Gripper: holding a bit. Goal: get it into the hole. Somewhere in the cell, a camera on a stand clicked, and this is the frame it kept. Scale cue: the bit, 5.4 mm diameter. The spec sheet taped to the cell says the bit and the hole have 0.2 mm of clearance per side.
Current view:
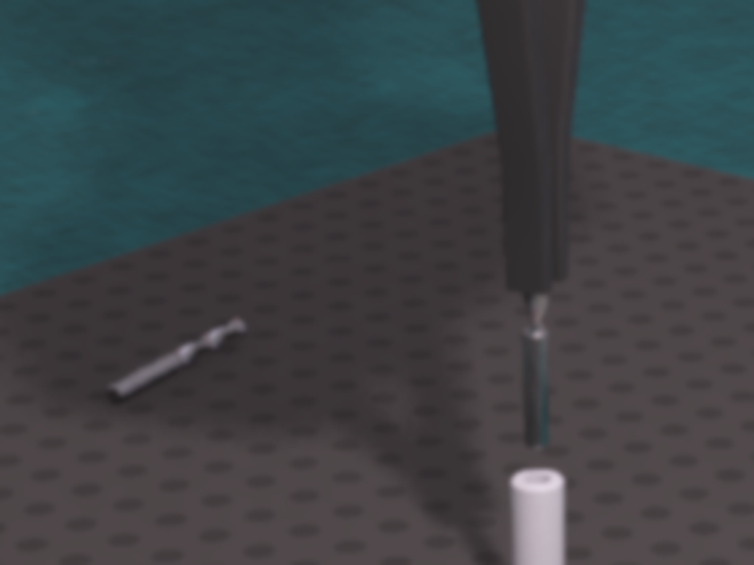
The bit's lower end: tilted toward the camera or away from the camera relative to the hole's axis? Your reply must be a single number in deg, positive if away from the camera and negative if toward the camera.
0

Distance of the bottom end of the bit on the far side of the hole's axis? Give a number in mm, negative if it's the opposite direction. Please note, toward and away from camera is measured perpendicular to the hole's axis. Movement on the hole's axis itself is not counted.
0.0

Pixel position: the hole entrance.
(537, 479)

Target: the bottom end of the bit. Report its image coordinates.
(536, 445)

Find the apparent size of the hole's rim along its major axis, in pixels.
28 px

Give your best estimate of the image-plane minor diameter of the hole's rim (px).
11 px

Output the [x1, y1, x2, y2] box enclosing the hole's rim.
[523, 473, 550, 484]

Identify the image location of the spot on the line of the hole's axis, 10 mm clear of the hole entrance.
(536, 435)

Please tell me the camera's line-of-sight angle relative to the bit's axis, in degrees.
68°

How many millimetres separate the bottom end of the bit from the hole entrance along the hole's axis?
7.9 mm

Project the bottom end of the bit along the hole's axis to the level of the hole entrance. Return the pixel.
(537, 479)

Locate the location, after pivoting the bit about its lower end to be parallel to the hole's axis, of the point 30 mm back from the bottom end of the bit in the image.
(535, 313)

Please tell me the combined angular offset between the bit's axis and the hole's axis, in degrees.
0°
